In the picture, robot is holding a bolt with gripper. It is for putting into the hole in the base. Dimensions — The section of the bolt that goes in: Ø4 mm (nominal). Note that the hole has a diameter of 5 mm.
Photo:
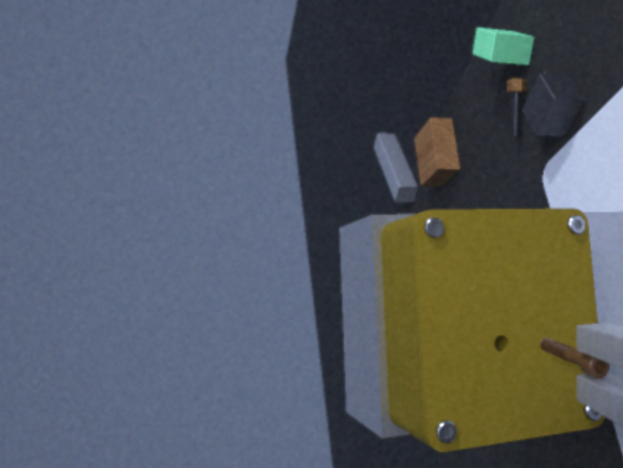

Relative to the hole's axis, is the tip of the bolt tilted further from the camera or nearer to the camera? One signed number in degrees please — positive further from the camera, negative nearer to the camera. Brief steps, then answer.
Tip at (545, 344)
20 mm back along its center line: (590, 362)
If it were straight, that would be at (589, 350)
The difference has a component of 2.2 px further from the camera
At about 3.34 px/mm, that's 2.2 / 3.34 = 0.7 mm
Its tail end leans asin(0.7 / 20) = 2° that way, so its tip points nearer to the camera
Final answer: -2

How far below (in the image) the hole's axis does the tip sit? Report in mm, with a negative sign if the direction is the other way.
-1.8

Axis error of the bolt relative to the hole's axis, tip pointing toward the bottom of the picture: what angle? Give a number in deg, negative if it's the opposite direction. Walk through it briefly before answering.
Tip at (545, 344)
20 mm back along its center line: (590, 362)
If it were straight, that would be at (589, 350)
The difference has a component of 12.0 px toward the bottom of the picture
At about 4.07 px/mm, that's 12.0 / 4.07 = 2.9 mm
Its tail end leans asin(2.9 / 20) = 8° that way, so its tip points toward the top of the picture
Final answer: -8

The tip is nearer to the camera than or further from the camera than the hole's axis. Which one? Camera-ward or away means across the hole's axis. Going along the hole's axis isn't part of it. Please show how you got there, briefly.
Tip at (545, 344), hole at (501, 343)
Gap along the axis ≈ 13.8 mm
Pushed straight in, it lands at (520, 340)
Its miss has a component of 18.2 px further from the camera
Scale that way ≈ 2.92 px/mm
Offset = 18.2 / 2.92 = 6.2 mm
Final answer: further

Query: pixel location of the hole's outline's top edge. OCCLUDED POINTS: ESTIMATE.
(502, 335)

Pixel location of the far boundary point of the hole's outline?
(508, 344)

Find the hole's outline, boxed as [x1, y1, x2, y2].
[494, 335, 508, 352]

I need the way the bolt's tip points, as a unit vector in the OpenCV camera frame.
[-0.35, 0.00, 0.94]

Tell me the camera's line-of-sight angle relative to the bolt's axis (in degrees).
36
